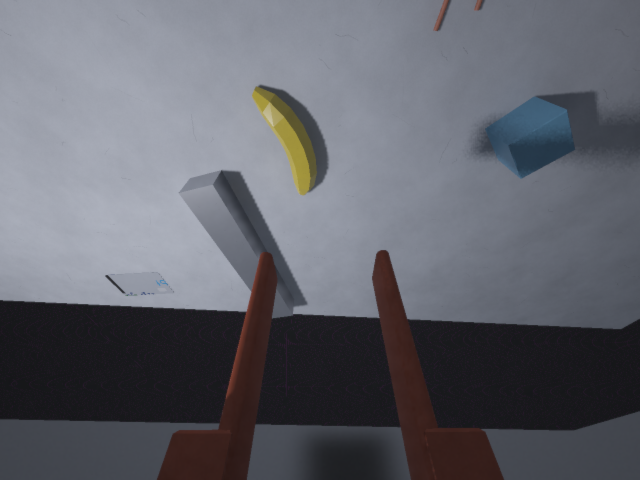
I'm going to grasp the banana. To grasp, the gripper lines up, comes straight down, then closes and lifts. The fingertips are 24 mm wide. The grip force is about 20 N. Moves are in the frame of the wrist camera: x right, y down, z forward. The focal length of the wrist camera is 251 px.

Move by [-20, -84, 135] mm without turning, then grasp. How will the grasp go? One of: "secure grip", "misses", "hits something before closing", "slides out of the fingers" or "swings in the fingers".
secure grip

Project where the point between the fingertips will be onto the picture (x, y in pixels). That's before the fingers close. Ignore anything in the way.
[303, 172]

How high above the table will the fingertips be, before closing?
8 mm
